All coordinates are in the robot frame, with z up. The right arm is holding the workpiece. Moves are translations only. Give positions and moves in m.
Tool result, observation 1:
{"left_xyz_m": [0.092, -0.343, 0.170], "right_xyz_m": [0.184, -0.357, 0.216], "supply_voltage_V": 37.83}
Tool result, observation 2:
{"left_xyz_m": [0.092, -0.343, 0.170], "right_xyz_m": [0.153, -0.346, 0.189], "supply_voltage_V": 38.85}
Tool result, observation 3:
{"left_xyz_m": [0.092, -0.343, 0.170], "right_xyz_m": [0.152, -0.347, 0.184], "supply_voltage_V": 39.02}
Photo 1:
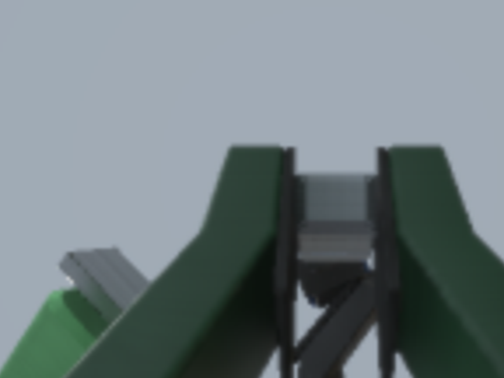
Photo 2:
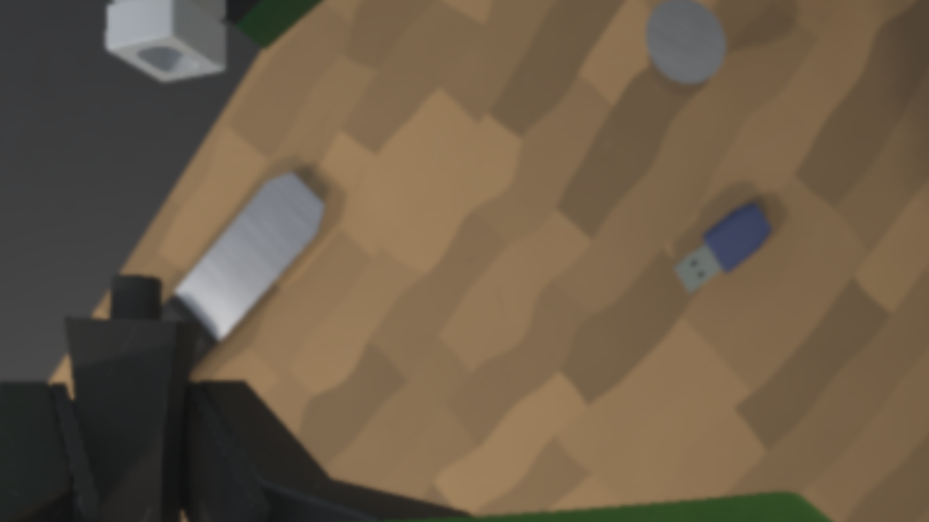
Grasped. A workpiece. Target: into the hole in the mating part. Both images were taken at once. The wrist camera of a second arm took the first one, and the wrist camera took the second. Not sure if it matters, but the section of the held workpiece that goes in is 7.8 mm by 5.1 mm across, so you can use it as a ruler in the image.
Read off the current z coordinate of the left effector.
0.170 m
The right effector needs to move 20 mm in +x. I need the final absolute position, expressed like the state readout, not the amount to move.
[0.172, -0.347, 0.184]
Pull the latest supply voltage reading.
39.02 V
